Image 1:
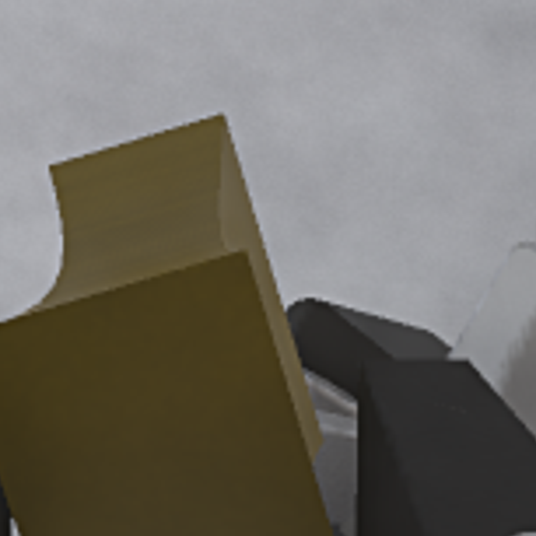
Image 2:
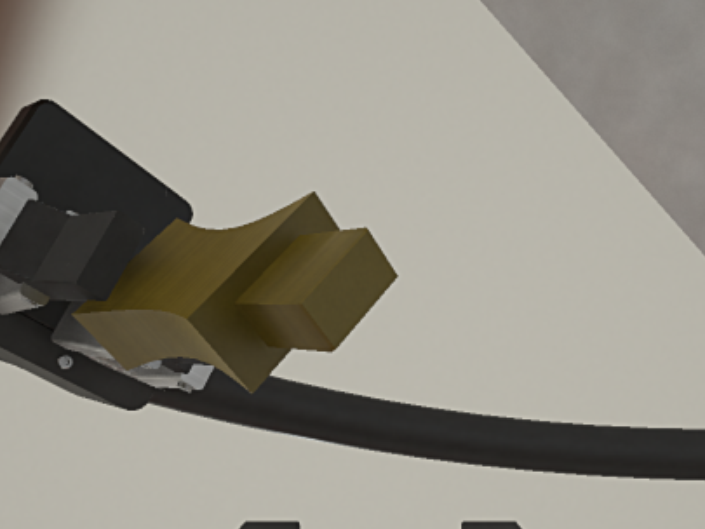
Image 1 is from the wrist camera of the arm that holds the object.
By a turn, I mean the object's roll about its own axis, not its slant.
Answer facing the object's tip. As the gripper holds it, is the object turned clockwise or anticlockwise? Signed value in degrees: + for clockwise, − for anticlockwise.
17

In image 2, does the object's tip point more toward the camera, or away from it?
Toward
